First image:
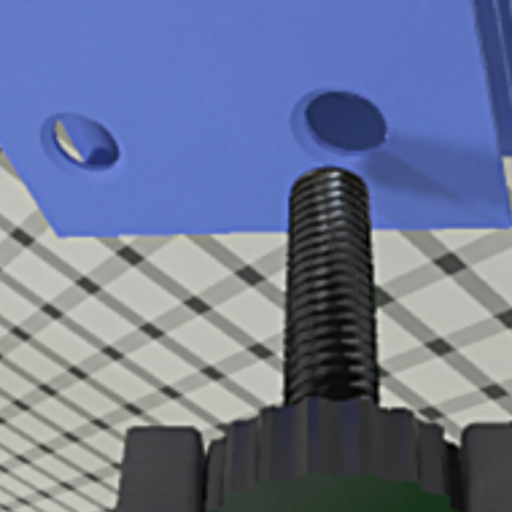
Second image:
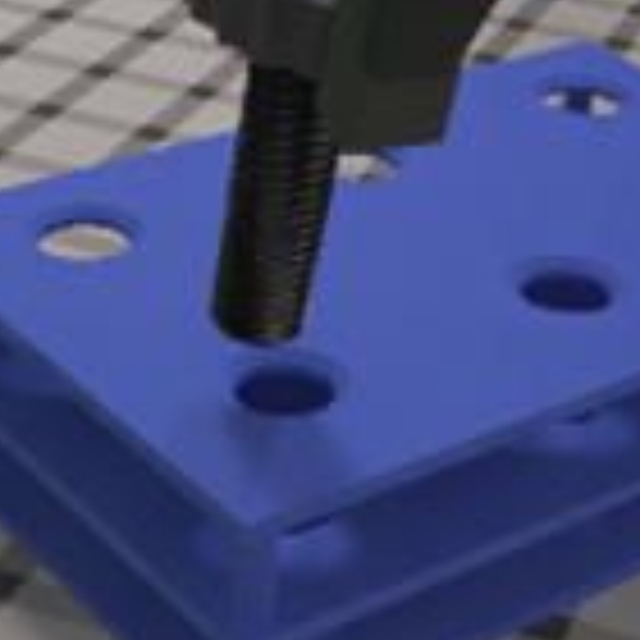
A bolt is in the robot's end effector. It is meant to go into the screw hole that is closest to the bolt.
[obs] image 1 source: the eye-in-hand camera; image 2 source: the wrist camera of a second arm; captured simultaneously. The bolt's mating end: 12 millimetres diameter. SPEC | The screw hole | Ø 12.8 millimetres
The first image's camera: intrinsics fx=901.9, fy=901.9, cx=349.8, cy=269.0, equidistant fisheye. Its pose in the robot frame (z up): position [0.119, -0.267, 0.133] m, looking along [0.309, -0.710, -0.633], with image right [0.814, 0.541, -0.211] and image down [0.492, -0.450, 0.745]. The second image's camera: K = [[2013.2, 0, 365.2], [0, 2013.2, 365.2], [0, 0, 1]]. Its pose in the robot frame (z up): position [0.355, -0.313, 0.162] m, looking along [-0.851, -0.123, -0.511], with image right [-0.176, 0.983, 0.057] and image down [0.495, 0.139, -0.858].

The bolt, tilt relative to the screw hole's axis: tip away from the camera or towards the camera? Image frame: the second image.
away

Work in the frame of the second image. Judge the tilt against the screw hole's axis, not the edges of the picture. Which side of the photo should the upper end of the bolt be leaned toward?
The left.

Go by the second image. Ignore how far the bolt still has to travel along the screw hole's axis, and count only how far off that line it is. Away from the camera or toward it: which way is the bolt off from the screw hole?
toward

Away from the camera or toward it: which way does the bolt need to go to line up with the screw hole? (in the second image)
away
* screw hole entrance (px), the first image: (343, 130)
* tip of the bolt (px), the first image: (329, 194)
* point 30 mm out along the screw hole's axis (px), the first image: (292, 283)
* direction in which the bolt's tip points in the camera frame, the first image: [-0.02, -0.74, 0.67]
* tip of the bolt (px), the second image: (256, 316)
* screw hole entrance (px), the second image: (284, 380)
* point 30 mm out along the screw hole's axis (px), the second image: (294, 156)
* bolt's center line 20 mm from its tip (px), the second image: (281, 184)
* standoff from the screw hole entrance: 9.7 mm
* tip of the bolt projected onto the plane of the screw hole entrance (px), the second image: (254, 386)
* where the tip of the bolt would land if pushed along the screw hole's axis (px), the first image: (343, 150)
